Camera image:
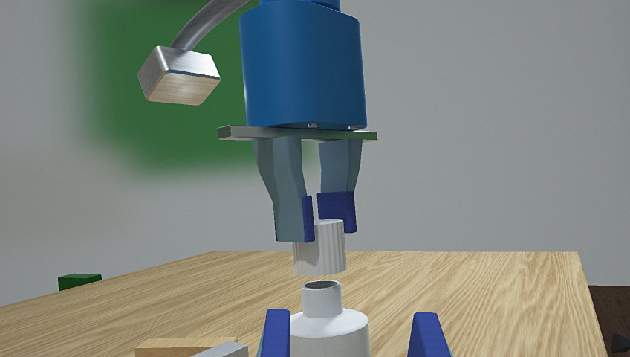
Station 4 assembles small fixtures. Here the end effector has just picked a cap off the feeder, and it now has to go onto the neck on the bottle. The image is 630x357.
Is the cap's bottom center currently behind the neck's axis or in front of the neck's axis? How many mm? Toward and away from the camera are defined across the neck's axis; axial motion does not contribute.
Unclear from this view: somewhere between 10.0 mm in front and 1.0 mm behind. A closer look or another angle would help.
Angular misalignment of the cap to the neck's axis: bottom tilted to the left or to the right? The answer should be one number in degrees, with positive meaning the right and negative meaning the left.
-0.1
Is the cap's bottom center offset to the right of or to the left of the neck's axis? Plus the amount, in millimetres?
Right, 0.4 mm
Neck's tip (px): (320, 284)
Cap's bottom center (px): (320, 270)
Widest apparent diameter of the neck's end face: 38 px
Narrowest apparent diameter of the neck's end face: 9 px
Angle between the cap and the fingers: 0.0°
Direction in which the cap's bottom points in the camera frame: [0.08, 1.00, -0.01]
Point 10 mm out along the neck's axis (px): (319, 267)
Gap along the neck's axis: 8.2 mm
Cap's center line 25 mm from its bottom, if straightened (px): (317, 226)
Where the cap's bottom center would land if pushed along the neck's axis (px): (321, 284)
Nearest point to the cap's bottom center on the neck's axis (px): (319, 270)
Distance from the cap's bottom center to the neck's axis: 0.5 mm
